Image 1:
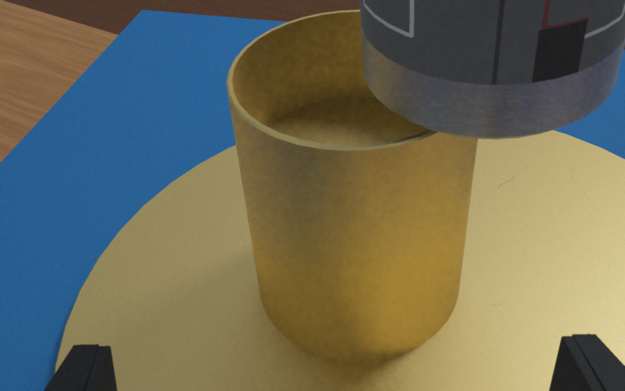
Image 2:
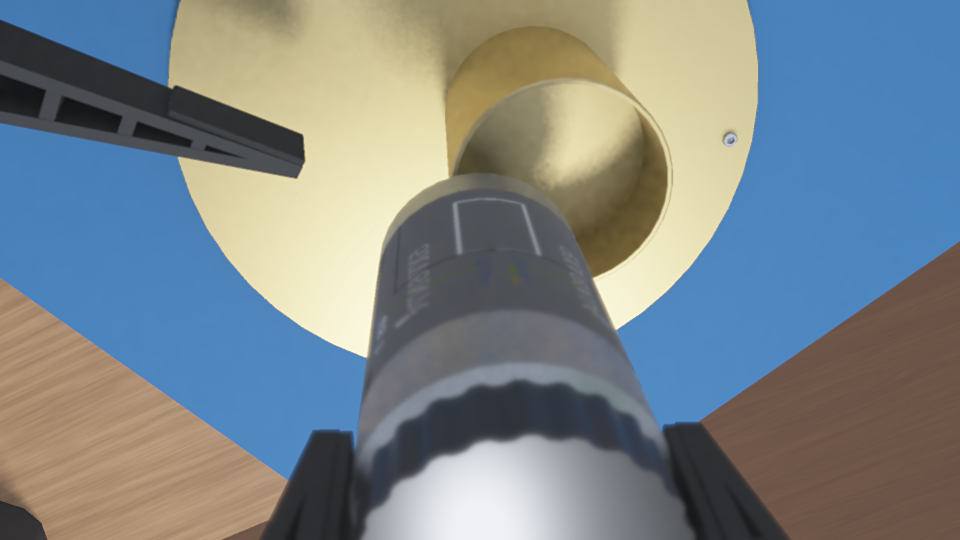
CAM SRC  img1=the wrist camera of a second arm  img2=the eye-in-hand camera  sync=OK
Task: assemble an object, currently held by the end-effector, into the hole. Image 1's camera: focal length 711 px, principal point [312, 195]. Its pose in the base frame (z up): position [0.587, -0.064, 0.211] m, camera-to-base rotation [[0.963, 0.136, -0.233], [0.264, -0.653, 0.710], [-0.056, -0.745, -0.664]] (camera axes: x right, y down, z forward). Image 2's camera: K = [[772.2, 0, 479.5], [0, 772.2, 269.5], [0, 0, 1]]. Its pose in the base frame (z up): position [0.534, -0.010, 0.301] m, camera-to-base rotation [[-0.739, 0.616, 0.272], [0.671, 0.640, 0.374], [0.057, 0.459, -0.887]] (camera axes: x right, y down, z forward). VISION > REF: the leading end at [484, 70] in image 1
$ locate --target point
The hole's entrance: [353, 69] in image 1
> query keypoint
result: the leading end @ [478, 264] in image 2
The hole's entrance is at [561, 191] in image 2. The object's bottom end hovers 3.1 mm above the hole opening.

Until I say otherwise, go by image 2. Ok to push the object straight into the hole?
Not yet. Shift the object 23.5 mm to the right and 11.8 mm nearer to the camera. Then guide it straight in.
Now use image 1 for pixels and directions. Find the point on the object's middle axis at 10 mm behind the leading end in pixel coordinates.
[489, 24]
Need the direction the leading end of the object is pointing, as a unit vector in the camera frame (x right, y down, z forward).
[0.09, 0.74, 0.67]
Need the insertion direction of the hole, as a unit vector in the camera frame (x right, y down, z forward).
[0.06, 0.75, 0.66]
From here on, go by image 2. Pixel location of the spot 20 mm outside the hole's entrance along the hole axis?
[576, 225]
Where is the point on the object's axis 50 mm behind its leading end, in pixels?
[495, 380]
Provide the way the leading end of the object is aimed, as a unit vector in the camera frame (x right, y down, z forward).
[-0.06, -0.43, 0.90]
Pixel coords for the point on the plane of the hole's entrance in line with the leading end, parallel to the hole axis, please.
[477, 258]
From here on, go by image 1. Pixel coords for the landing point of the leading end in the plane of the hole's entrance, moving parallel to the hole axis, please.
[483, 84]
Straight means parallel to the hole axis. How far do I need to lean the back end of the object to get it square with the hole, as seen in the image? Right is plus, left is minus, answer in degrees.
2°
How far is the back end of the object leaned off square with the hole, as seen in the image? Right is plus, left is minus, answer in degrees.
-2°
